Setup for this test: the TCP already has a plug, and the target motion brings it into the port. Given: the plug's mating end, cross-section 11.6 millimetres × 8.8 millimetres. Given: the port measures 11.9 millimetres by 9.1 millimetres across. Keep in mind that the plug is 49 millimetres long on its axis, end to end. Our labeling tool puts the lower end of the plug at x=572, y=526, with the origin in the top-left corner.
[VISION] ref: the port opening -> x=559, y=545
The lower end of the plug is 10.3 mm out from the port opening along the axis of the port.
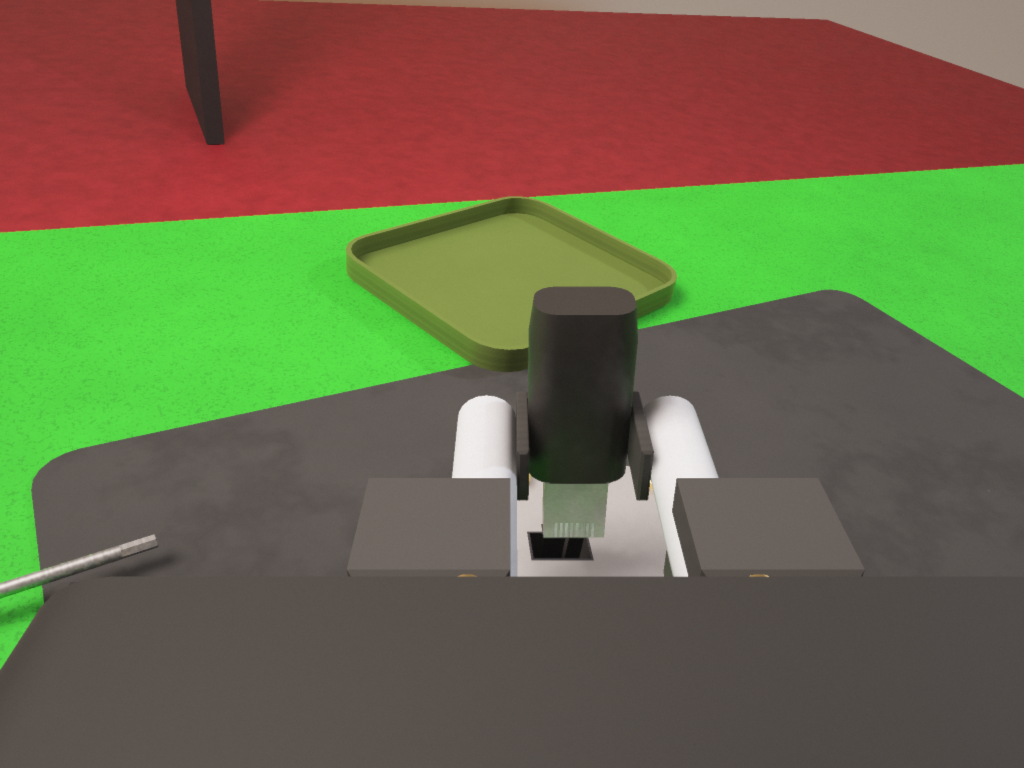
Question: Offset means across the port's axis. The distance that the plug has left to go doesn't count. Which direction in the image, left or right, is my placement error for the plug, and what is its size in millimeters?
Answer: Right, 1.7 mm

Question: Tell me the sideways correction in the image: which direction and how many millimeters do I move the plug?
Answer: Left, 1.7 mm

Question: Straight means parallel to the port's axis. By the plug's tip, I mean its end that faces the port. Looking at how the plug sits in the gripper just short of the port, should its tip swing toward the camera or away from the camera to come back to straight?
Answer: Its tip should swing 2° away from the camera.

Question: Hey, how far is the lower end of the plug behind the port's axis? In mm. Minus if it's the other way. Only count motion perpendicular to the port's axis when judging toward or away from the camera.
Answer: -4.3

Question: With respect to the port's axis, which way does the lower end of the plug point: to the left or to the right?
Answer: right

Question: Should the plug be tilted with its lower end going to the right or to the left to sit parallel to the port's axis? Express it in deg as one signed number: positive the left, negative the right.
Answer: 7

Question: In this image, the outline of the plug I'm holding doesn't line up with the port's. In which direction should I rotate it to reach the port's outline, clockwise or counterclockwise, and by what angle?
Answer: Counterclockwise, 6°.

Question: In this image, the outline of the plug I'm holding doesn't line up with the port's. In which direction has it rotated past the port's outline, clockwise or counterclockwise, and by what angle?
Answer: Clockwise, 6°.

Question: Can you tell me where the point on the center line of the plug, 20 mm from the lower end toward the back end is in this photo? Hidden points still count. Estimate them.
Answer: x=576, y=444

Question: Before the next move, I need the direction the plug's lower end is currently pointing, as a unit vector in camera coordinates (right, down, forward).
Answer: [0.00, 0.85, 0.53]

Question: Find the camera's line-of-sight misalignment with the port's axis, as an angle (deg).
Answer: 44°

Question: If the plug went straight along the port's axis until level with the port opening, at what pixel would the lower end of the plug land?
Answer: x=564, y=562
